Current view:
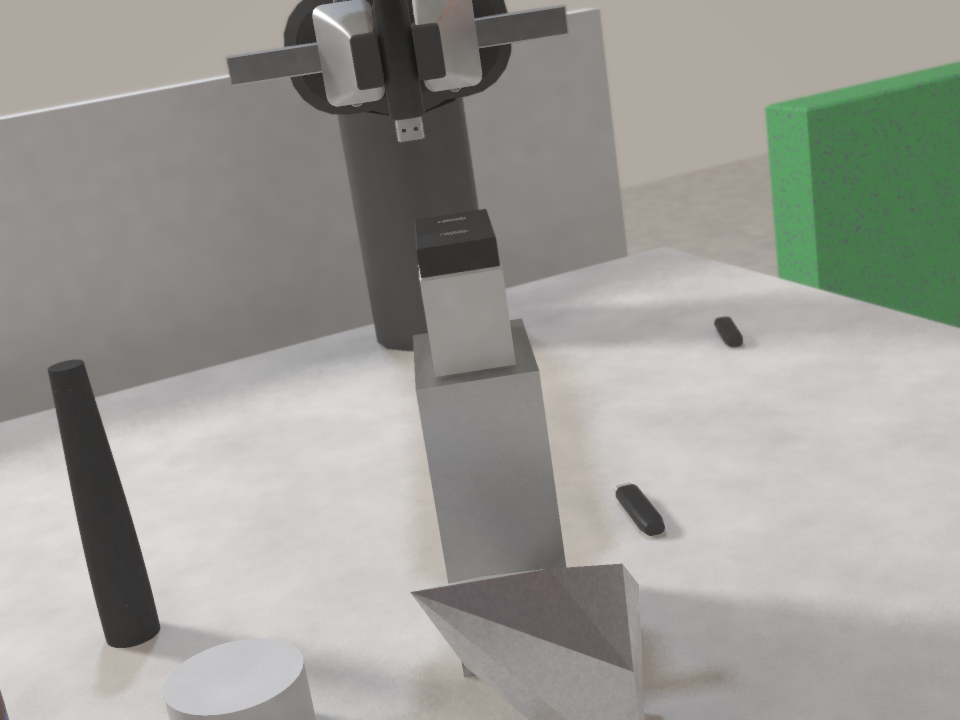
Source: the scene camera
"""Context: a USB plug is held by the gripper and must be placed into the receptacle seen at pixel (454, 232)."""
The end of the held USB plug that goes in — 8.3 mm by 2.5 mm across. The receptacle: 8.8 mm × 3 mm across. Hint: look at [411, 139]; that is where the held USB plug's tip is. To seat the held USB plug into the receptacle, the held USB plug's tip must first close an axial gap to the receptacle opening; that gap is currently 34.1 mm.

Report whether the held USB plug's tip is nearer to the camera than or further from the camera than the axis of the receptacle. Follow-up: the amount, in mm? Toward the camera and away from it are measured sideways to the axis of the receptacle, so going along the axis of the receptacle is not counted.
nearer, 12.2 mm
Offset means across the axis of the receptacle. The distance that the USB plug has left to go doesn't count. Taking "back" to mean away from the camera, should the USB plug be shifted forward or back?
back
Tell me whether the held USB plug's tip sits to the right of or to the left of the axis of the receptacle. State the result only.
left
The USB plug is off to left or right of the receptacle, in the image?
Left
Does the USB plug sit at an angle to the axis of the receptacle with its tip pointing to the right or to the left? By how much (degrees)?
0°
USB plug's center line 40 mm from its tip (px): [390, 9]
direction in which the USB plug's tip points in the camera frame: [0.14, 0.94, 0.31]
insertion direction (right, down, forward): [0.14, 0.94, 0.31]
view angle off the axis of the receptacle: 78°
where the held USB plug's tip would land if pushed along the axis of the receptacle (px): [428, 245]
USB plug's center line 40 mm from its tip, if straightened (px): [390, 9]
